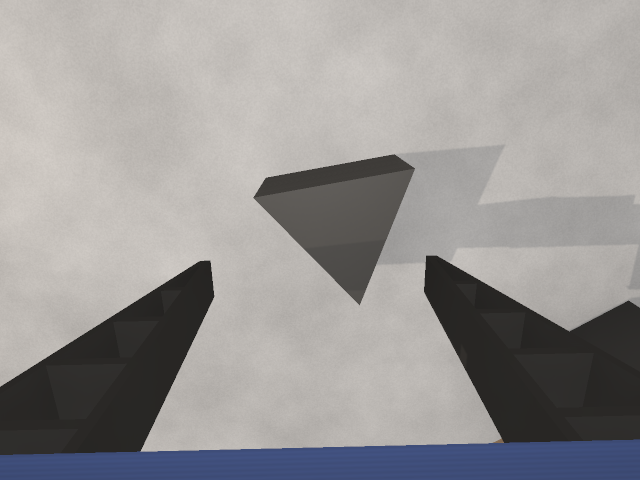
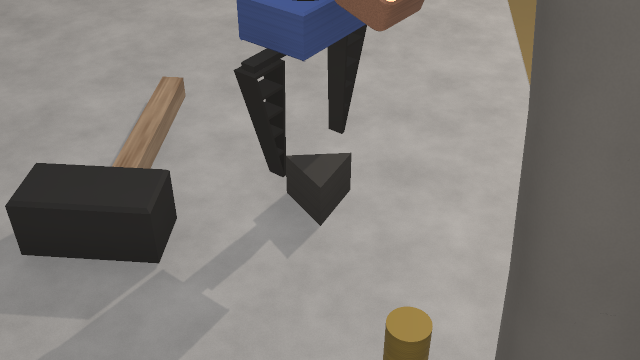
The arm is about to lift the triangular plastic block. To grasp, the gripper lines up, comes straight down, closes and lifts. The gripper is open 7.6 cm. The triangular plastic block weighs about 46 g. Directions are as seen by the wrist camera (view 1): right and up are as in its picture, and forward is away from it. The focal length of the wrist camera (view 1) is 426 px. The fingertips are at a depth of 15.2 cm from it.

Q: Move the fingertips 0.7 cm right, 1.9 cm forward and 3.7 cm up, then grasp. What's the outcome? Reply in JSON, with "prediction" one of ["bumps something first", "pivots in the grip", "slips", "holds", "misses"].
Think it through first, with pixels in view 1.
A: Open fingertips: [242, 182] and [430, 178]
Their height above the table: 1.1 cm
Way in: clear.
The fingers overlap it by 2.8 cm from their tips.
Width at the pads: 5.4 cm
Once gripped, the pads press on it about 10° from head-on.
Weight: about 46 g
Center of mass: [339, 212], 1.3 cm horizontally from the middle of where it's gripped
The pads can hold that.
Answer: {"prediction": "holds"}

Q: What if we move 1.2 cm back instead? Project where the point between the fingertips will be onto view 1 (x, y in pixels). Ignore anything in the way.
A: [319, 279]

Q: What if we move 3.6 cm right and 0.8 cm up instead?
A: [419, 252]

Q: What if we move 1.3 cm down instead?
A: [318, 312]

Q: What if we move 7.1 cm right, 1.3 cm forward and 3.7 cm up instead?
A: [501, 177]

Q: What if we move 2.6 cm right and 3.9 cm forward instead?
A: [377, 269]

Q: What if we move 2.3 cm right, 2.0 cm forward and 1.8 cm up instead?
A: [374, 226]

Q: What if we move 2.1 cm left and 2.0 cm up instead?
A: [260, 220]
